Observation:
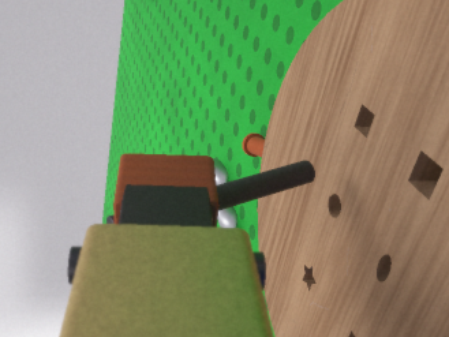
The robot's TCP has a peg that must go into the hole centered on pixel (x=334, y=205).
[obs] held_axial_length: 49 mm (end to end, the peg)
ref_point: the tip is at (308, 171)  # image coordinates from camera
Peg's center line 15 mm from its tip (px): (253, 187)
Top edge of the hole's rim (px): (333, 193)
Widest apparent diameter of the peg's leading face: 23 px
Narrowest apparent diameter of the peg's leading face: 14 px
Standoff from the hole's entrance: 10.1 mm
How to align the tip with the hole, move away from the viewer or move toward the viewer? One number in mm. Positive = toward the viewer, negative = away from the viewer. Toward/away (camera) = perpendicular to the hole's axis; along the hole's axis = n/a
-5.9
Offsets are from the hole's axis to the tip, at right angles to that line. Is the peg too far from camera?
No
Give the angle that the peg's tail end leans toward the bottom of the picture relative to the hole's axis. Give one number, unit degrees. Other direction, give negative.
14
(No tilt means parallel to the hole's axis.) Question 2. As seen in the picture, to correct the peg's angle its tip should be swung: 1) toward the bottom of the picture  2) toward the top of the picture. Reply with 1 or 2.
1
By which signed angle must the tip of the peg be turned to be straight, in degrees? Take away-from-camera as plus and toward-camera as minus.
-9°
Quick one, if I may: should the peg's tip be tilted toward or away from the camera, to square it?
Toward
